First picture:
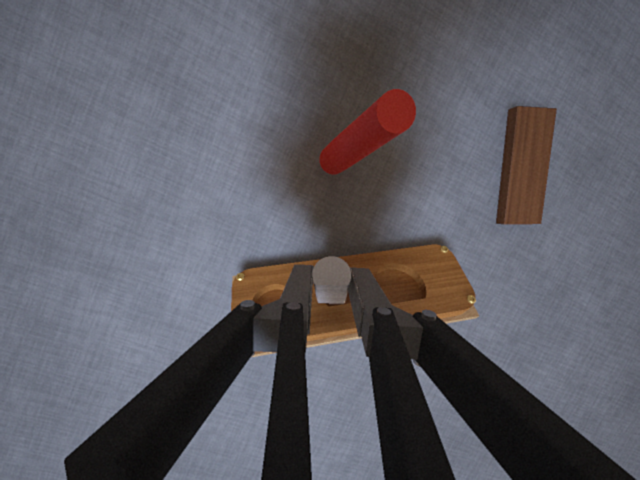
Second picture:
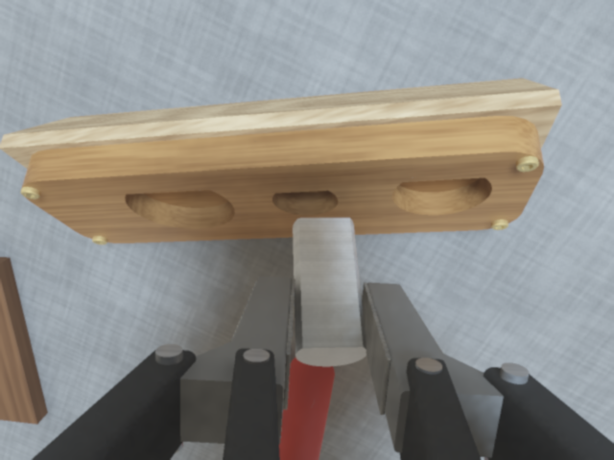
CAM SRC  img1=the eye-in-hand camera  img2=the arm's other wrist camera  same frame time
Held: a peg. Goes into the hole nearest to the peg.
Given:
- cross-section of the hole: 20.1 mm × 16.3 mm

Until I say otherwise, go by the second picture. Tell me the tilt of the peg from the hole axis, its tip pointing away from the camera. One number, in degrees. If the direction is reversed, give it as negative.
10.2

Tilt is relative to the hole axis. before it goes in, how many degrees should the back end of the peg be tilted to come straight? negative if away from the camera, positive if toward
-10.2°

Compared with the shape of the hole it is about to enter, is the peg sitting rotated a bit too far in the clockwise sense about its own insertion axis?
Yes

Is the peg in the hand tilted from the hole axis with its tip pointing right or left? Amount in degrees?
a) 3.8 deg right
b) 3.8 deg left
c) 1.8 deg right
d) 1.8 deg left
b

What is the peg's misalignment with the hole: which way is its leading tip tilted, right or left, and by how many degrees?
Left, 3.8 degrees

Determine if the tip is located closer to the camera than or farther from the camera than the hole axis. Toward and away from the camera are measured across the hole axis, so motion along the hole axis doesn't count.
Closer

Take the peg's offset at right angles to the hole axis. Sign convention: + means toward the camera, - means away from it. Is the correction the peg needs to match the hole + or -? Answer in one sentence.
The correction is -.
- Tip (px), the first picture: (331, 294)
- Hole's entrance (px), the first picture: (338, 295)
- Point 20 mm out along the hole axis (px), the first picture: (342, 280)
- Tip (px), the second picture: (323, 228)
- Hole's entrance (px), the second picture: (305, 201)
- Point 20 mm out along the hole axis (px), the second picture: (302, 263)
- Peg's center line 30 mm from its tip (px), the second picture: (329, 325)
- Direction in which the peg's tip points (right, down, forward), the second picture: [-0.03, -0.83, 0.55]
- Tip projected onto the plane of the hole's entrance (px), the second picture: (323, 195)
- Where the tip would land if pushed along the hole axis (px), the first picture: (330, 301)

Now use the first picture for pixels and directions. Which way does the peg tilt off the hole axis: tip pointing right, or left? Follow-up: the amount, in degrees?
Right, 1.6 deg

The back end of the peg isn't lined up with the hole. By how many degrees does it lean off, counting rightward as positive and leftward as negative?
-1.6°
